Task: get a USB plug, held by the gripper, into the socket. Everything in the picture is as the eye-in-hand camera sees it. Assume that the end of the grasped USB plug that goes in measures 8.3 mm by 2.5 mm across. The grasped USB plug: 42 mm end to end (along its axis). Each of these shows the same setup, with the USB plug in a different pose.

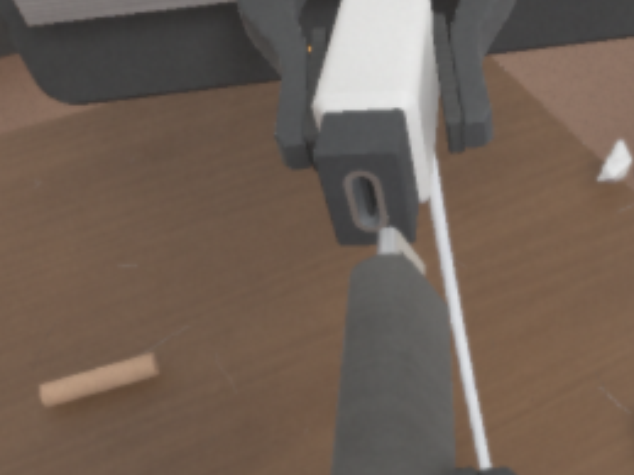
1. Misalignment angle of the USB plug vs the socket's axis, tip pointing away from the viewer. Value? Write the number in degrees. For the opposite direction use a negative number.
+5

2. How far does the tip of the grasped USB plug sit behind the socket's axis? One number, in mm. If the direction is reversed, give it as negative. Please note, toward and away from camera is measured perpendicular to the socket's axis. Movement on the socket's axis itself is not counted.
0

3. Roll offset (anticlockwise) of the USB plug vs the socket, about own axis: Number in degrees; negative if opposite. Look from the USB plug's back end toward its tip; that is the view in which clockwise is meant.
+23

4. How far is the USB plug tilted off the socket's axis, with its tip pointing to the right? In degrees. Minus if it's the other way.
-3
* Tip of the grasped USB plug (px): [401, 250]
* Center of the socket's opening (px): [366, 202]
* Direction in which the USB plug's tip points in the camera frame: [-0.05, -0.66, 0.75]

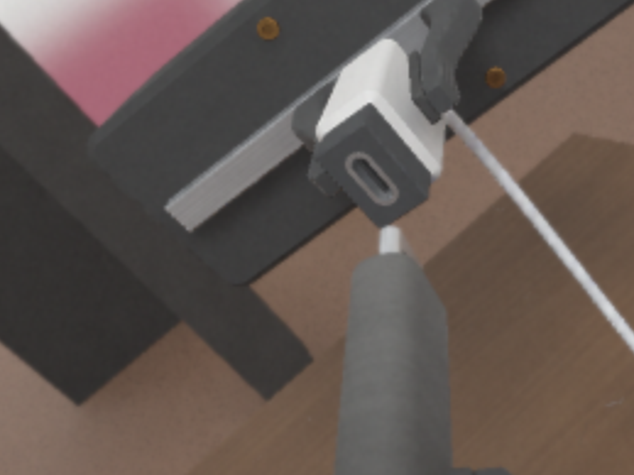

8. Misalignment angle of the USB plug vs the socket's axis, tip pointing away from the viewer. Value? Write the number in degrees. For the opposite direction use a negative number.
-9

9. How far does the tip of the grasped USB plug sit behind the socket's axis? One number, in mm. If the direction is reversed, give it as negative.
-7

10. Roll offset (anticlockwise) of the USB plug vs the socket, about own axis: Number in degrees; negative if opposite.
-15

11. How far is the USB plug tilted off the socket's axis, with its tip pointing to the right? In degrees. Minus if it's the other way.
-6
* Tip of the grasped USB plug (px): [401, 250]
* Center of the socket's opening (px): [372, 179]
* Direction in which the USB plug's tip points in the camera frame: [-0.05, -0.66, 0.75]

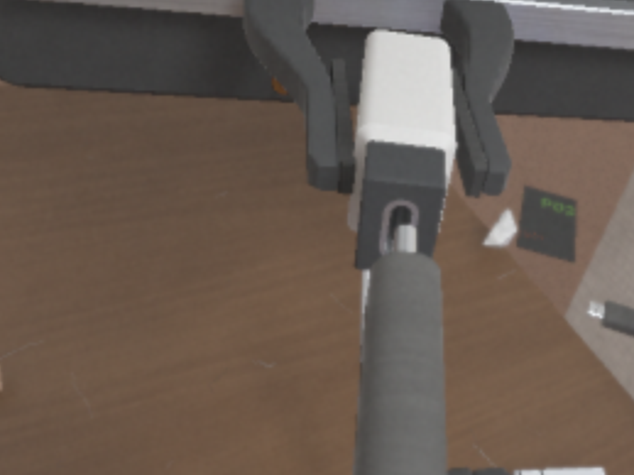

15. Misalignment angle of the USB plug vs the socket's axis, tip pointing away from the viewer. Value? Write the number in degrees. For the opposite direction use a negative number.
0

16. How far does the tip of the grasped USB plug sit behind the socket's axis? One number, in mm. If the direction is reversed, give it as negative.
-4

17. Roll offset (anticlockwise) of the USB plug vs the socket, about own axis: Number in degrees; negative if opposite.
0

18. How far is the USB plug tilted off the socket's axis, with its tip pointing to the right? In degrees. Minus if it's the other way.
0
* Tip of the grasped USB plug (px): [402, 250]
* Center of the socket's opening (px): [398, 230]
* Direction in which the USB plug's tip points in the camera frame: [-0.05, -0.66, 0.75]

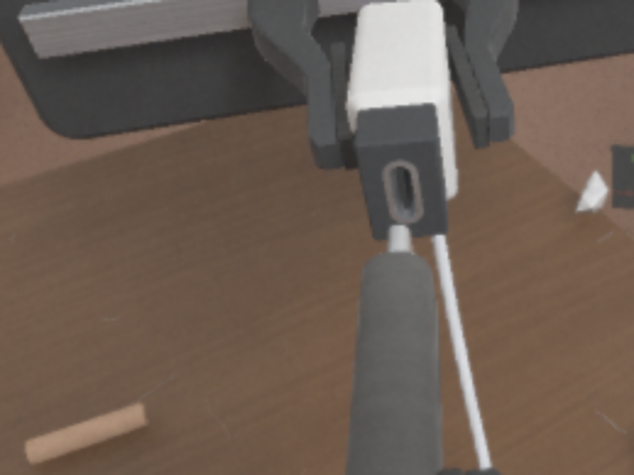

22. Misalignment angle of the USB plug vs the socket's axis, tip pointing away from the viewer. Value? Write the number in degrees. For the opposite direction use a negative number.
0

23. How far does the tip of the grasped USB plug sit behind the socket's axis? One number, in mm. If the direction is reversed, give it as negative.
0

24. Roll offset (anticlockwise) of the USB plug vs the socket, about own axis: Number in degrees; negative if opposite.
0

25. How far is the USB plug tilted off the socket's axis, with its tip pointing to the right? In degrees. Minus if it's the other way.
0
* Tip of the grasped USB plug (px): [402, 250]
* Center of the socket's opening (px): [403, 193]
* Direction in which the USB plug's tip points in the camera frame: [-0.05, -0.66, 0.75]
